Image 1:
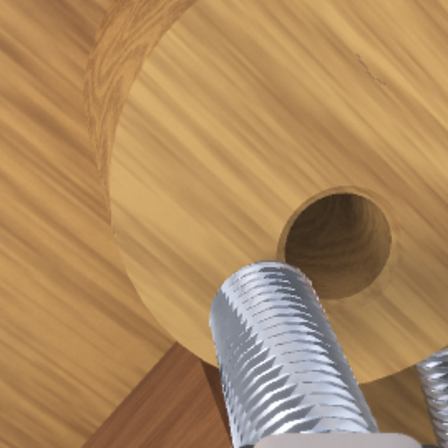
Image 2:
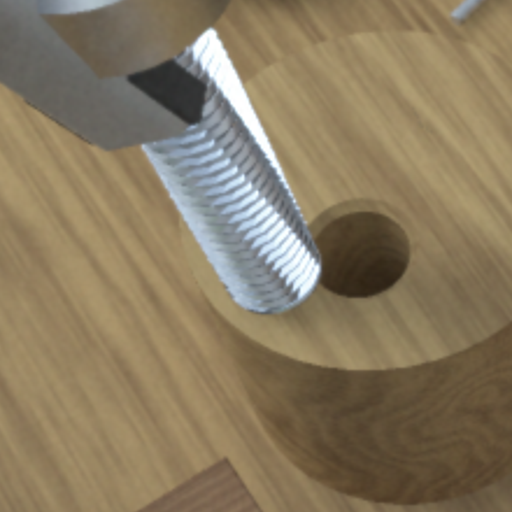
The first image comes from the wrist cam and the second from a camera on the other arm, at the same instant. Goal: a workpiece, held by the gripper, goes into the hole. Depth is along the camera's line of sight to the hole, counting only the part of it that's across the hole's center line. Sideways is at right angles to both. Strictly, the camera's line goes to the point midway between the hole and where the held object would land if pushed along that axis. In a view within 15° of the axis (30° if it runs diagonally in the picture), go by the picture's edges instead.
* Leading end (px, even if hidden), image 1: (264, 310)
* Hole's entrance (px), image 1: (342, 250)
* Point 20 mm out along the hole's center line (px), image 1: (376, 291)
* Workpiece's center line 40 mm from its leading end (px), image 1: (300, 424)
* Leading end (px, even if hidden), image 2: (275, 275)
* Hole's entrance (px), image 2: (359, 249)
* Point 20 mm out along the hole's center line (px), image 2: (345, 197)
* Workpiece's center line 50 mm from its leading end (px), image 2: (200, 132)
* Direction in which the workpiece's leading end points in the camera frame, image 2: [0.08, 0.51, 0.85]
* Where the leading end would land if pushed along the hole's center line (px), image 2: (276, 277)
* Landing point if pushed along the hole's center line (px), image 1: (262, 308)
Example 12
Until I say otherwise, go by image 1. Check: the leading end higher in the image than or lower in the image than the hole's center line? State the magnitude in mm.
Lower, 9.0 mm
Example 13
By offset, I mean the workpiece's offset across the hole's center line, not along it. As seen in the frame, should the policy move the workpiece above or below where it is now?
Above
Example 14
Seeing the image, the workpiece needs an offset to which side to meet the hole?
The right
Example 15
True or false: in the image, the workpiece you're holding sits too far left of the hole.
True
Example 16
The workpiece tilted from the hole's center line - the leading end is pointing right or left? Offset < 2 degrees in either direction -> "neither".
Right
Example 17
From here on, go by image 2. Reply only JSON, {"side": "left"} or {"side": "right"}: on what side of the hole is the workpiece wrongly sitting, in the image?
{"side": "left"}
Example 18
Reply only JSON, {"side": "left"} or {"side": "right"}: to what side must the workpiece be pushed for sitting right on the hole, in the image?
{"side": "right"}
